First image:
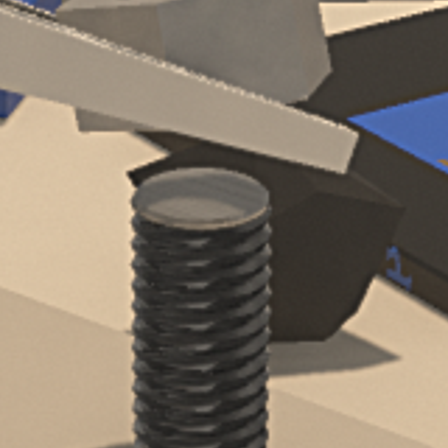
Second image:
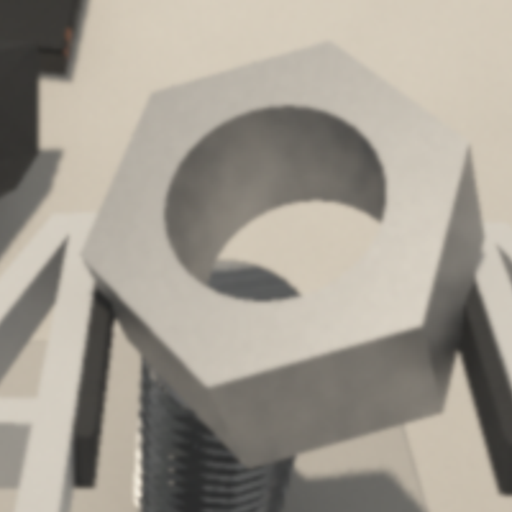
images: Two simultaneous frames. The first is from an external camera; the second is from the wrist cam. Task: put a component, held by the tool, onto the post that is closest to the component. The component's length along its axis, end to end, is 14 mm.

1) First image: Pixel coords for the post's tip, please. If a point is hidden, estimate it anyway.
(200, 193)
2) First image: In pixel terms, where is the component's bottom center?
(206, 102)
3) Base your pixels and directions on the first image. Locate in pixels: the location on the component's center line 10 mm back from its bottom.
(190, 13)
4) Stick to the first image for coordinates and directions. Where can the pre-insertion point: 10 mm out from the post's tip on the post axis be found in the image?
(200, 110)
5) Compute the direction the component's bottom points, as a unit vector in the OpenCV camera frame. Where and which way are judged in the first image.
[0.18, 0.97, 0.16]
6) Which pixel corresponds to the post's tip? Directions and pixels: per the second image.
(232, 334)
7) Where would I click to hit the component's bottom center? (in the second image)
(306, 291)
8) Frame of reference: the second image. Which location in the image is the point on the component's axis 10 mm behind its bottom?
(283, 224)
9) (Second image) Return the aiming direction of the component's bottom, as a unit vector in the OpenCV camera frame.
[0.21, 0.69, 0.70]
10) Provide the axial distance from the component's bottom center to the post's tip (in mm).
13.3
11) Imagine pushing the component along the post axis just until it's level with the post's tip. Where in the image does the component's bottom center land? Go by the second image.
(289, 369)
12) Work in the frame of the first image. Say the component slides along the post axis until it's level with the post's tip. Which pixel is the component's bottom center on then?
(206, 214)
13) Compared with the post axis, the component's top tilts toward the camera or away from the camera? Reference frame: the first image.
Away
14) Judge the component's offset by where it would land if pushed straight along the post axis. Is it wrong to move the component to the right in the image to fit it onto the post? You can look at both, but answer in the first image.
Yes
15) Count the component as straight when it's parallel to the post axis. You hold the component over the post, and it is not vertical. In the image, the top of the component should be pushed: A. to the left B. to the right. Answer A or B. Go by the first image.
B
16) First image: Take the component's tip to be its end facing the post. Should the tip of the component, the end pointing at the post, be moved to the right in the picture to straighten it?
No
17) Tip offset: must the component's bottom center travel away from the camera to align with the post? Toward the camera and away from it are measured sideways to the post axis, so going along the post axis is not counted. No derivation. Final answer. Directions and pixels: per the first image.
Yes
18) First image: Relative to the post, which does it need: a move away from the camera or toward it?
away
